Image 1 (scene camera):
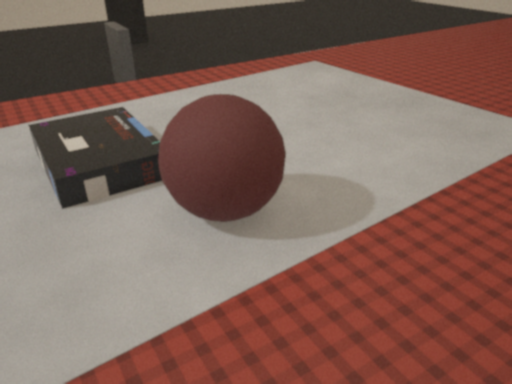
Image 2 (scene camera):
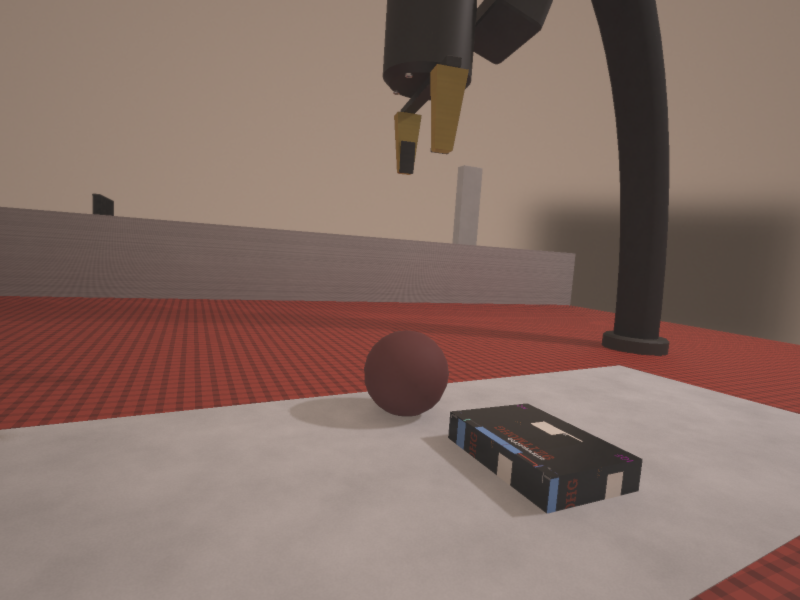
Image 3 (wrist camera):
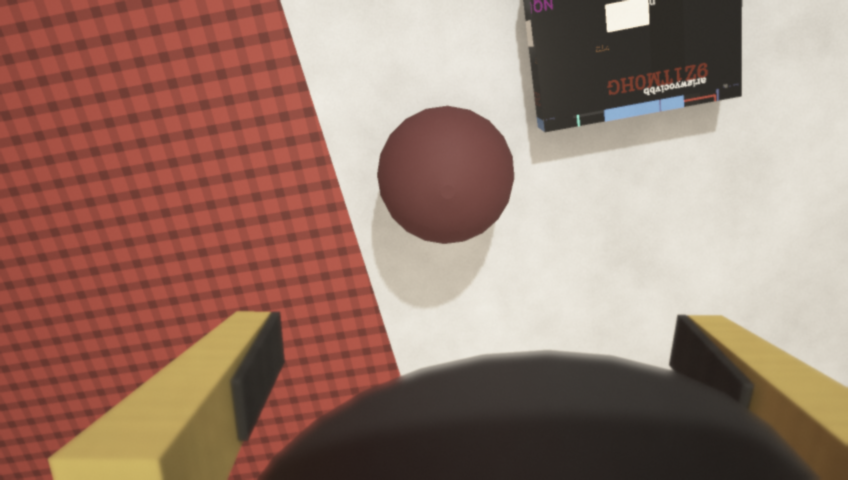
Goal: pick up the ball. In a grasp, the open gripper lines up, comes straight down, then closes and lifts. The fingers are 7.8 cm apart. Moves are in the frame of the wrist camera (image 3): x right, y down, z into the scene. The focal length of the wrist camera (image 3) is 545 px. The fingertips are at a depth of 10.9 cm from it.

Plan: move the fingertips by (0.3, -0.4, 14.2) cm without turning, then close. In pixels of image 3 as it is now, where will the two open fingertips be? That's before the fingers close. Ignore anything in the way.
(370, 274) and (538, 275)

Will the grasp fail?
Yes.
